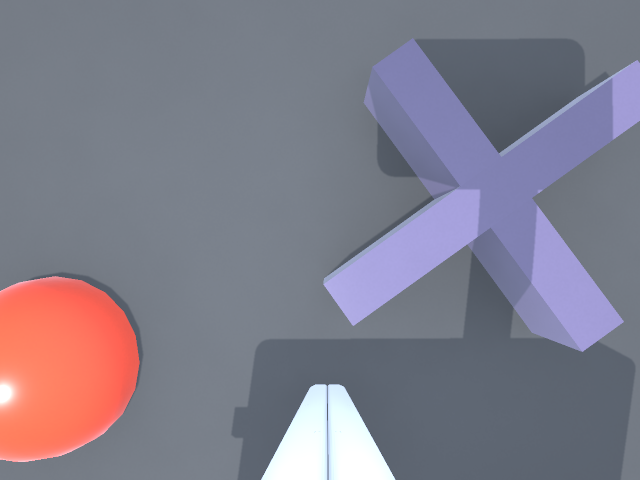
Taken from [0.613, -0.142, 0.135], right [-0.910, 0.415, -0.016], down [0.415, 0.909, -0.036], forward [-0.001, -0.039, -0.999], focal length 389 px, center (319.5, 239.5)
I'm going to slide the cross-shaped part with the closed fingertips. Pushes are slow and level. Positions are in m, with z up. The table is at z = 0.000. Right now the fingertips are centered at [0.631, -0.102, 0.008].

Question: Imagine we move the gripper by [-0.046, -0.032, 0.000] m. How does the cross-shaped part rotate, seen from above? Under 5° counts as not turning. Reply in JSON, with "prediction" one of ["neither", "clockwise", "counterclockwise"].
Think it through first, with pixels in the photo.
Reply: The push goes from [327, 388] to [416, 238].
In the photo, it goes mostly up.
The center of mass is at [477, 198]. Projected to the push's height, it's at [472, 200].
The push's line passes left of the center of mass.
Pushing up, left of the center of mass, turns it clockwise.
Answer: {"prediction": "clockwise"}

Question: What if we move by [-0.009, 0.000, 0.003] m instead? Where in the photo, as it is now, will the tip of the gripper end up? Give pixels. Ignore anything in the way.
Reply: [354, 380]

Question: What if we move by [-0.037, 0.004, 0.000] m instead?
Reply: [436, 351]

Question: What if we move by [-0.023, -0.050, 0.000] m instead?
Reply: [328, 219]
